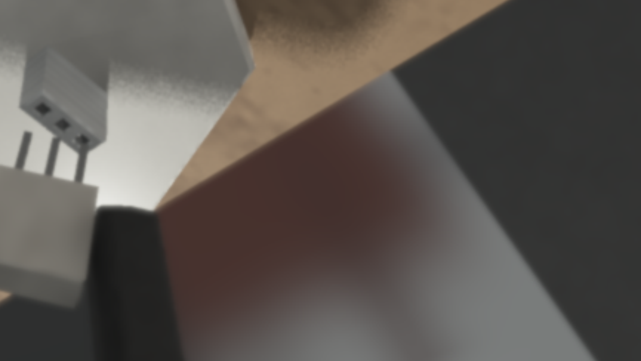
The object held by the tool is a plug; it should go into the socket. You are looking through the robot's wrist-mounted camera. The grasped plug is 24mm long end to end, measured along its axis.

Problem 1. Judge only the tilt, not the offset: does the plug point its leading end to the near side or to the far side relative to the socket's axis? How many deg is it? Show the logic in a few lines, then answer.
Leading end at (56, 141)
20 mm back along its center line: (30, 256)
If it were straight, that would be at (43, 267)
The difference has a component of 8.7 px to the near side
At about 6.33 px/mm, that's 8.7 / 6.33 = 1.4 mm
Its tail end leans asin(1.4 / 20) = 4° that way, so its leading end points to the far side
Final answer: Far side, 4 deg
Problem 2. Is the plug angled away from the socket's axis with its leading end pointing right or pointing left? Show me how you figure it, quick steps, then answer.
Leading end at (56, 141)
20 mm back along its center line: (30, 256)
If it were straight, that would be at (43, 267)
The difference has a component of 14.5 px left
At about 9.67 px/mm, that's 14.5 / 9.67 = 1.5 mm
Its tail end leans asin(1.5 / 20) = 4° that way, so its leading end points right
Final answer: Right
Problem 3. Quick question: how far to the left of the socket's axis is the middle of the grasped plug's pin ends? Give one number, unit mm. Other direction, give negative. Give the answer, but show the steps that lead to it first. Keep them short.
Leading end at (56, 141), socket at (62, 126)
Gap along the axis ≈ 4.6 mm
Pushed straight in, it lands at (58, 116)
Its miss has a component of 5.3 px left
Scale that way ≈ 7.94 px/mm
Offset = 5.3 / 7.94 = 0.7 mm
Final answer: 0.7
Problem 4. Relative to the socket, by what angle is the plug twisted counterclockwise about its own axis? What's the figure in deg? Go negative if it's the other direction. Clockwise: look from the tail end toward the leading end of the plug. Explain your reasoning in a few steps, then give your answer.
Across its leading end, its midline runs from (23, 134) to (88, 148)
Matched to the socket, that would run from (32, 120) to (79, 161)
So it's rolled about 36° counterclockwise
Final answer: 36
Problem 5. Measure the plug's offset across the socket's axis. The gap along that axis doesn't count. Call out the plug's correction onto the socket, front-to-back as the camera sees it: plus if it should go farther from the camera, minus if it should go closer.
+1.5 mm
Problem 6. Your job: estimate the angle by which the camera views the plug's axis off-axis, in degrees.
38 deg
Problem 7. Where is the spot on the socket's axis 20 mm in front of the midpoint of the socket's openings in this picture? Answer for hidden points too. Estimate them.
(52, 244)
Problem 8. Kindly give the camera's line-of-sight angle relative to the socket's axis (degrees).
41 deg
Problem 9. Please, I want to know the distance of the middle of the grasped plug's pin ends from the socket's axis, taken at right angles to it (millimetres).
1.6 mm
